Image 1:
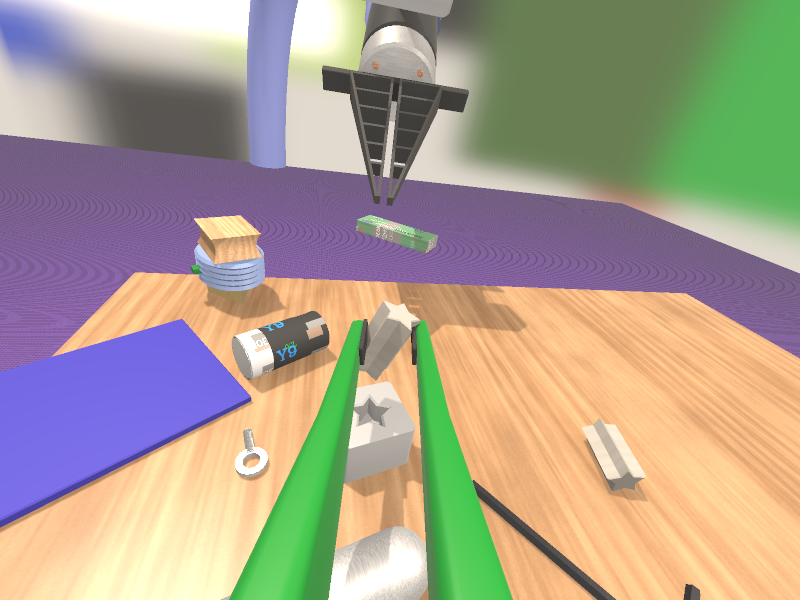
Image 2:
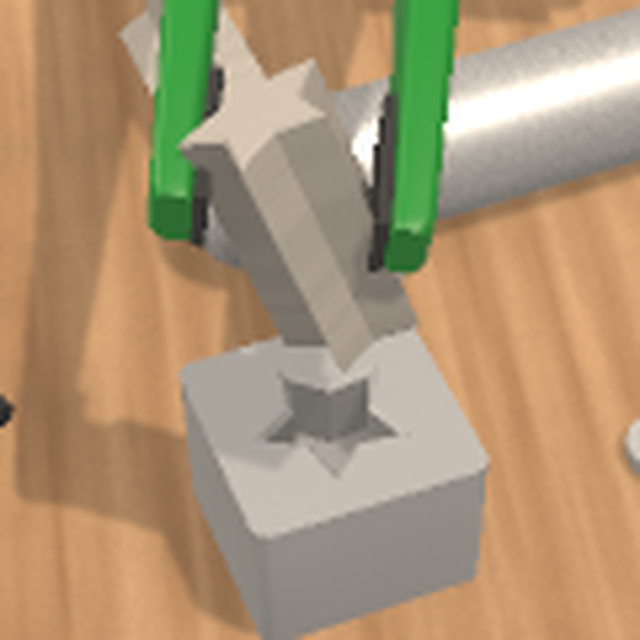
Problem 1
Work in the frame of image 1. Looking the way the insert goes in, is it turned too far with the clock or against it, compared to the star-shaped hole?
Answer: With it

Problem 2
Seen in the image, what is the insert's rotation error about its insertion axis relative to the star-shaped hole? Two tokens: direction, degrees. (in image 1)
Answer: clockwise 13

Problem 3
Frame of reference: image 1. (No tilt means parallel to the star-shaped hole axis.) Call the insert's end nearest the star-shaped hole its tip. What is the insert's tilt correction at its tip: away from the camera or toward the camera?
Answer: The tip needs 2° toward the camera.

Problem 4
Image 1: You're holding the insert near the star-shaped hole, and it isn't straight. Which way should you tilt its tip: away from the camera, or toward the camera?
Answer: toward

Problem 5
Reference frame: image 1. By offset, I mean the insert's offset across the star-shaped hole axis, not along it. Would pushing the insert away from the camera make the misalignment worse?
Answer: Yes

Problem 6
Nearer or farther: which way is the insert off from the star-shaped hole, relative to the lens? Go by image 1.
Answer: Farther

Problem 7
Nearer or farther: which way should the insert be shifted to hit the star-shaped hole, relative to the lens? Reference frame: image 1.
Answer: Nearer

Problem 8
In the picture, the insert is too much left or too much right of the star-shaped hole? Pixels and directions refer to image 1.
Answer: Too much left

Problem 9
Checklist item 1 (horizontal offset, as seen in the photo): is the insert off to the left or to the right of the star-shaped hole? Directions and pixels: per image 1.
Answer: Left

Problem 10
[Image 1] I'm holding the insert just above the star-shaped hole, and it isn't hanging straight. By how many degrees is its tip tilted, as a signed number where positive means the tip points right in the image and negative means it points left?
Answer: -21°

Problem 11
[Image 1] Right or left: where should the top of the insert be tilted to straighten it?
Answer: left
